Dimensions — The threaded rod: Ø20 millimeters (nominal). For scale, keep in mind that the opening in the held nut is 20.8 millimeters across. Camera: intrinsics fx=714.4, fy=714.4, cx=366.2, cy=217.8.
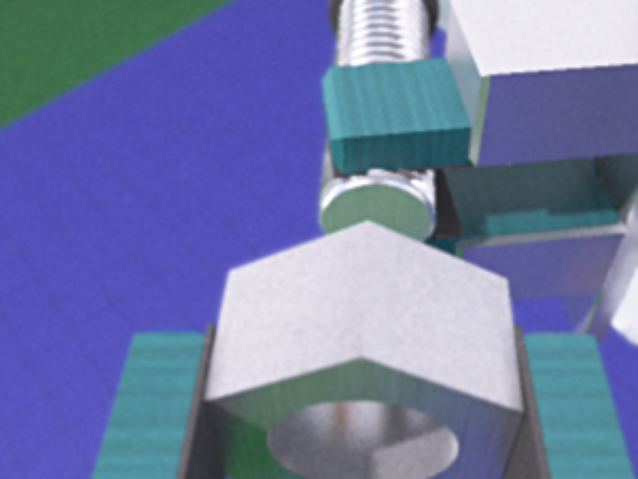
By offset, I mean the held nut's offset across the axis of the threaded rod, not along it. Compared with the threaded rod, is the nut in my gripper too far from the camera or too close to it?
It's too close to the camera.
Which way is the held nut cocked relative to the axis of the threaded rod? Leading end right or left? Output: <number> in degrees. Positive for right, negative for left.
0
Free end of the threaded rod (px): [376, 223]
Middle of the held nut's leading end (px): [367, 319]
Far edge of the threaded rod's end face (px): [375, 258]
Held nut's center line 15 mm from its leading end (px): [362, 431]
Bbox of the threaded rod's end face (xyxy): [321, 183, 431, 258]
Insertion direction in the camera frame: [0.03, -0.73, 0.68]
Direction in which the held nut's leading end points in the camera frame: [0.03, -0.73, 0.68]
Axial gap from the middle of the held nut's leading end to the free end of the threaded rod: 28.0 mm
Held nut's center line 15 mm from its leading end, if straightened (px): [362, 431]
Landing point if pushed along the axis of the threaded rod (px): [373, 167]
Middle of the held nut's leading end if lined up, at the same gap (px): [371, 372]
